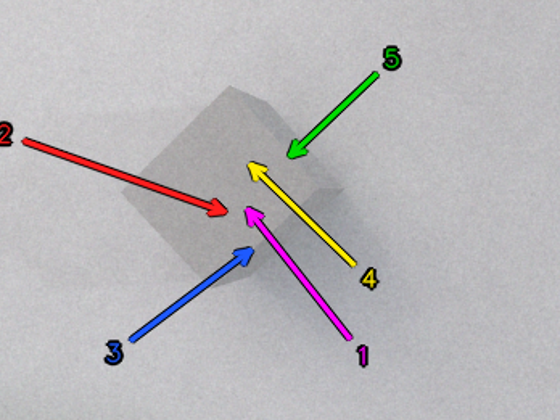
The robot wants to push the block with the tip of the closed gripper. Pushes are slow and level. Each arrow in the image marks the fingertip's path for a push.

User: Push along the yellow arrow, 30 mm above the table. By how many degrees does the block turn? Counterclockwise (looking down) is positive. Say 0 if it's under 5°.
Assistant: 46
